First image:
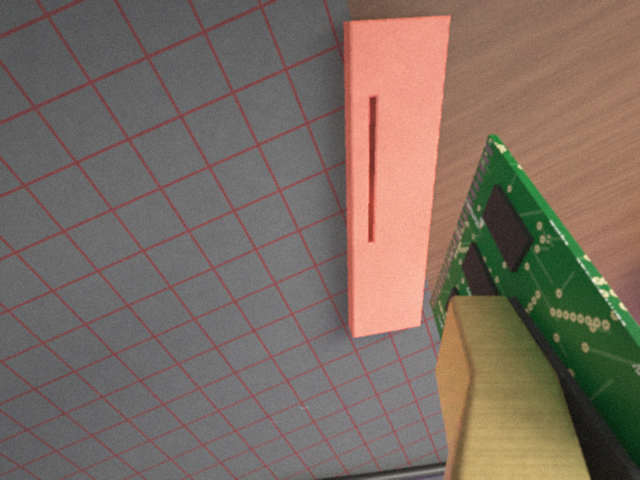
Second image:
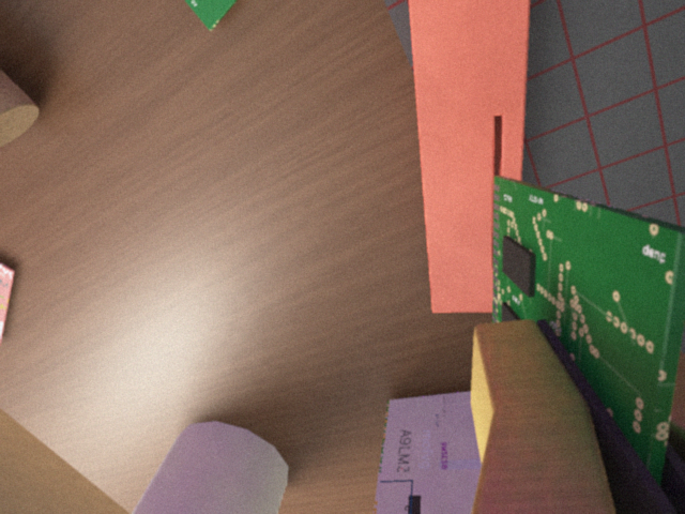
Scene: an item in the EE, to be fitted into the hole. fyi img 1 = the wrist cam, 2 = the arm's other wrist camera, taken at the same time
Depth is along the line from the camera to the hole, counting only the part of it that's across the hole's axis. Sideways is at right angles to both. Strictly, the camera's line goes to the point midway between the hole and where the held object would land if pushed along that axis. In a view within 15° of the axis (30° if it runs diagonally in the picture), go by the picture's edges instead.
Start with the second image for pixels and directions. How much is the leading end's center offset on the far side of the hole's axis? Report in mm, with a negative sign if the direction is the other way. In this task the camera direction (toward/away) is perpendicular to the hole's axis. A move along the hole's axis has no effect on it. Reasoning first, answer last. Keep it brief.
The second image: leading end at (496, 287), hole at (497, 198)
The first image: leading end at (456, 233), hole at (372, 177)
Let g be the gap along the axis, d the offset away from the second image's camera, and s the offset to the right in the second image
s ≈ -5.6 mm
In the second image it looks 19.2 mm out along the axis: 0.42 g + 0.91 d + 0.04 s = 19.2
In the first image it looks 22.9 mm out along the axis: 0.45 g - 0.79 d - 0.42 s = 22.9
Solving: g = 45.9 mm, d = 0.1 mm
Final answer: 0.1
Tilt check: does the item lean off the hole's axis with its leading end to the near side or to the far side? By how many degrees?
Far side, 12 degrees
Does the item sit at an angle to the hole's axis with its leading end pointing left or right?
Left
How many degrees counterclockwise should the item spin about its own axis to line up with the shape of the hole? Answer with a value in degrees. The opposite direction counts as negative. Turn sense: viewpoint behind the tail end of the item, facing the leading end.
3
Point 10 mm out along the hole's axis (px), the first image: (382, 187)
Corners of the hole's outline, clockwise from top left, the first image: (370, 97), (377, 96), (373, 242), (368, 243)
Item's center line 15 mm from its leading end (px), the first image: (477, 283)
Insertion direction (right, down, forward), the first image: [-0.20, -0.47, 0.86]
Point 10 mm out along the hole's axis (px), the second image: (501, 212)
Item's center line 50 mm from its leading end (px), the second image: (628, 441)
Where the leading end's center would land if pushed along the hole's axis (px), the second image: (479, 204)
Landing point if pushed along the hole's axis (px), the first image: (387, 170)
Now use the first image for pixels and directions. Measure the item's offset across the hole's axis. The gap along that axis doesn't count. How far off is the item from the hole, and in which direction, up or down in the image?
1.9 mm up
